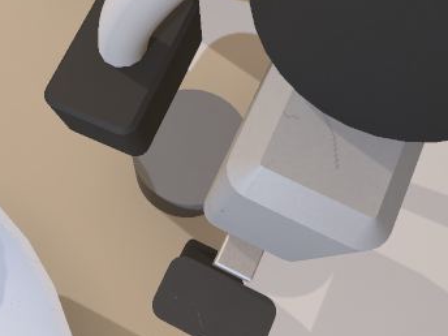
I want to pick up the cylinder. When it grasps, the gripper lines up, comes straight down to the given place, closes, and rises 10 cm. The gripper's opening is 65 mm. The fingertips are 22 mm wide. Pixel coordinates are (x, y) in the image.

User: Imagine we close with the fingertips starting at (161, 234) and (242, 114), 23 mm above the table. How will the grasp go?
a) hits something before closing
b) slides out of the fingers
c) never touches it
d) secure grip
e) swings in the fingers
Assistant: d
